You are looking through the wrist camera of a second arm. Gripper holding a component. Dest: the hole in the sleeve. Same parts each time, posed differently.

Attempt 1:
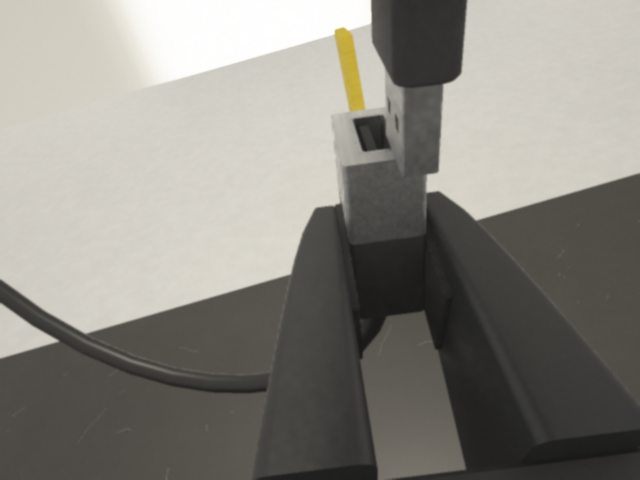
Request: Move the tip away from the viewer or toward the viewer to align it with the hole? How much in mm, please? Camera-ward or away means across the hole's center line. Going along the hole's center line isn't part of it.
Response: Away, 8.4 mm

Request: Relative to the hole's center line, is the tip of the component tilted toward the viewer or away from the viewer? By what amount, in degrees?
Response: Away, 2 deg

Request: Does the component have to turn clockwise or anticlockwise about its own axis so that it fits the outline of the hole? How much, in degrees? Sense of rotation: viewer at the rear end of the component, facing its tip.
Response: Anticlockwise, 1 deg
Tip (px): (410, 153)
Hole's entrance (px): (373, 132)
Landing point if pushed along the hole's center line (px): (410, 156)
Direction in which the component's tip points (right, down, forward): [0.11, 0.78, 0.62]

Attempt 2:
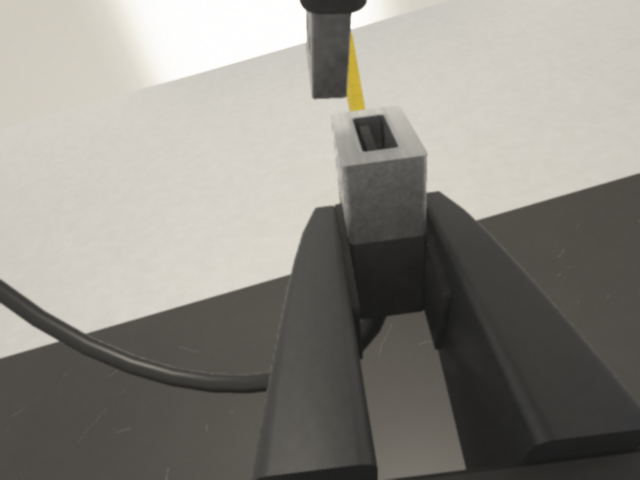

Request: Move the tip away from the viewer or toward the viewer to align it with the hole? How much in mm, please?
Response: Away, 0.9 mm

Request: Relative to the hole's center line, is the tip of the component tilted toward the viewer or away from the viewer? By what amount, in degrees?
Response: Away, 15 deg

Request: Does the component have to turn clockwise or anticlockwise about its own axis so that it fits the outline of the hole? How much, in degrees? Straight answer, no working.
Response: 0 deg
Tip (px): (325, 73)
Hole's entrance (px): (373, 132)
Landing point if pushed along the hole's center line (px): (332, 139)
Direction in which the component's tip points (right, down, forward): [-0.01, 0.63, 0.78]

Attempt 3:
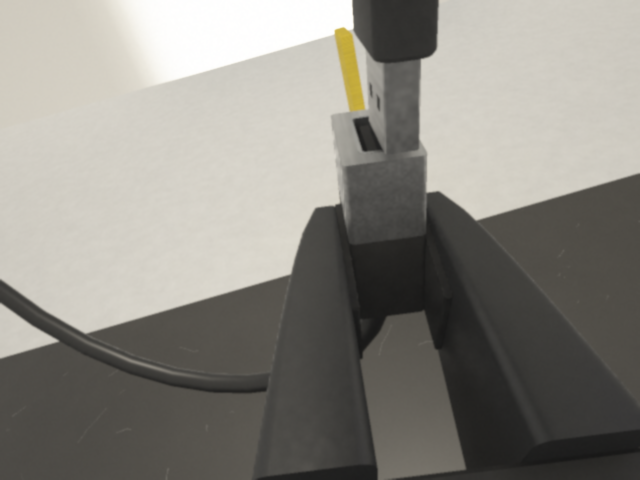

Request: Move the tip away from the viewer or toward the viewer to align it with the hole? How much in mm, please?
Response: Away, 4.4 mm

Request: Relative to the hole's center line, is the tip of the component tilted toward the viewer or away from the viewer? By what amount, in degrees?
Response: 0 deg

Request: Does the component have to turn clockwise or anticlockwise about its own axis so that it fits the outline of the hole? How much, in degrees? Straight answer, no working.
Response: Clockwise, 2 deg
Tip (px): (392, 135)
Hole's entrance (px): (373, 132)
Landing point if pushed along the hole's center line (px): (392, 143)
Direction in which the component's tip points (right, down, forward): [0.11, 0.81, 0.58]

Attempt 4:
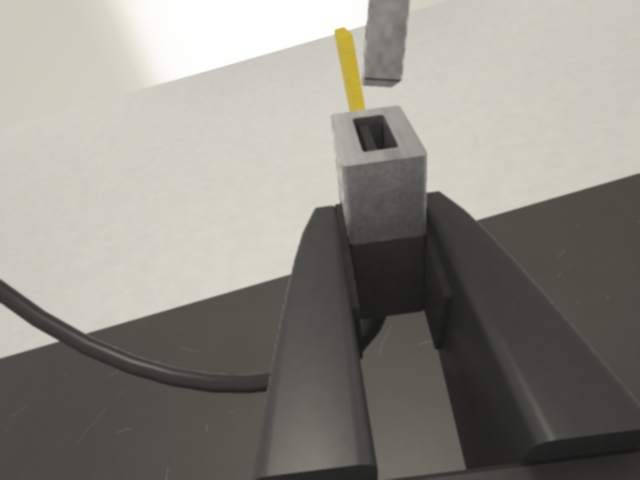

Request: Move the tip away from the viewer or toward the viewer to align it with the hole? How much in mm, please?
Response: Away, 5.3 mm

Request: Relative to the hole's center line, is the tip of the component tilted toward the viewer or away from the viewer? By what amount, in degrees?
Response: Toward, 22 deg

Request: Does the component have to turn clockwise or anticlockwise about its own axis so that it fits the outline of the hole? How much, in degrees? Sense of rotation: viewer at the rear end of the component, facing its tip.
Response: Anticlockwise, 7 deg
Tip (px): (379, 84)
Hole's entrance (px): (373, 132)
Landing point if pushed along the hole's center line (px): (382, 147)
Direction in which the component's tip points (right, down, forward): [-0.06, 0.96, 0.27]

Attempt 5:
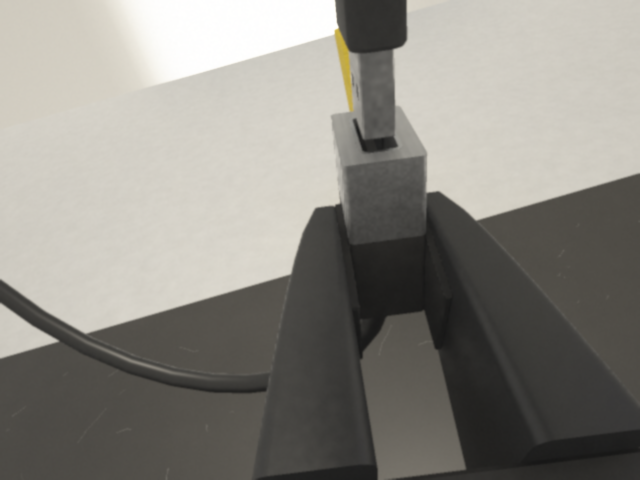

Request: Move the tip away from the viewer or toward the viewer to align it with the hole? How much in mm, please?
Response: 0.0 mm

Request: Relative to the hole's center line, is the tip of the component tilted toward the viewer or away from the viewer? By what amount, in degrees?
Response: 0 deg

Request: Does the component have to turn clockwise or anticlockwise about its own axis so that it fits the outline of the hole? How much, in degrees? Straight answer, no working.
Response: 0 deg
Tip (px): (373, 122)
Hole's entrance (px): (373, 132)
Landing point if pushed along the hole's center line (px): (373, 132)
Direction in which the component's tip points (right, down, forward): [0.12, 0.80, 0.59]

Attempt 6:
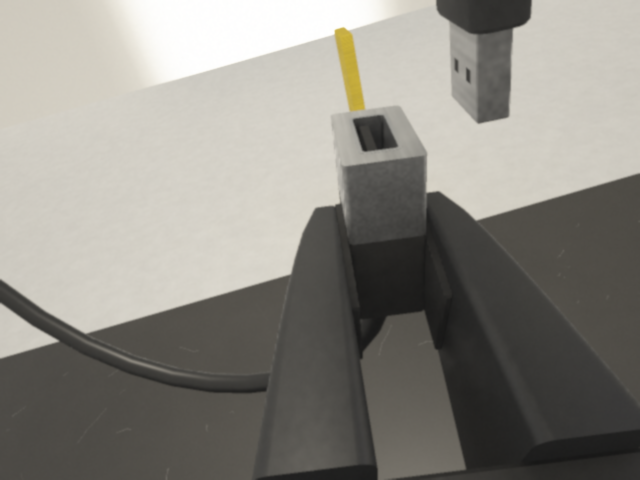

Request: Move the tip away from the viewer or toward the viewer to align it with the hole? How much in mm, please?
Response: Toward, 3.5 mm

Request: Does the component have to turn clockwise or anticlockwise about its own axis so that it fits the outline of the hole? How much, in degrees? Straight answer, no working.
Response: 0 deg
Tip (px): (478, 106)
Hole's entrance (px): (373, 132)
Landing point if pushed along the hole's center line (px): (477, 118)
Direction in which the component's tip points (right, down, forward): [0.19, 0.80, 0.57]

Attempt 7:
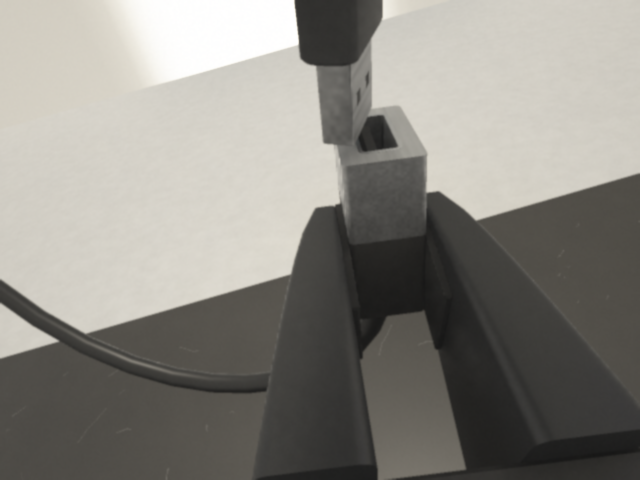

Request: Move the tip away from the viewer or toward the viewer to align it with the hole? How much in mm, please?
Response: Away, 0.6 mm

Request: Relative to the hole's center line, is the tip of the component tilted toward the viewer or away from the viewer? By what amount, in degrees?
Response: Away, 6 deg

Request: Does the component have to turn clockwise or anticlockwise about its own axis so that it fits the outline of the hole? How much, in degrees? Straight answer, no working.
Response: Anticlockwise, 21 deg
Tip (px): (348, 124)
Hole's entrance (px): (373, 132)
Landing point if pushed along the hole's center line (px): (349, 136)
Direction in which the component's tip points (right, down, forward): [0.08, 0.74, 0.67]

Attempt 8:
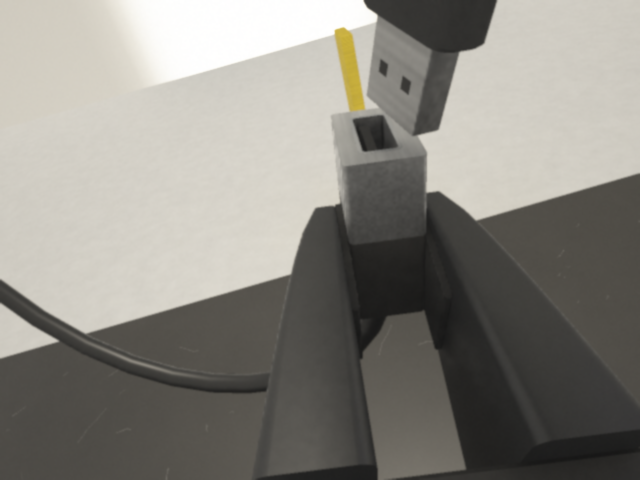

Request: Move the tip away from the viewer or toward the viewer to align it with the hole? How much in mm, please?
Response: Away, 1.5 mm

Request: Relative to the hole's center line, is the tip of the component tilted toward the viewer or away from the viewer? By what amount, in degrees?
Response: Away, 7 deg

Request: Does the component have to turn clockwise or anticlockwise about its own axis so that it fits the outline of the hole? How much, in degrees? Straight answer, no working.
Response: Clockwise, 23 deg
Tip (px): (400, 113)
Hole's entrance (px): (373, 132)
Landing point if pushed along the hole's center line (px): (401, 134)
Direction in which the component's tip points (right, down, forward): [-0.06, 0.71, 0.70]
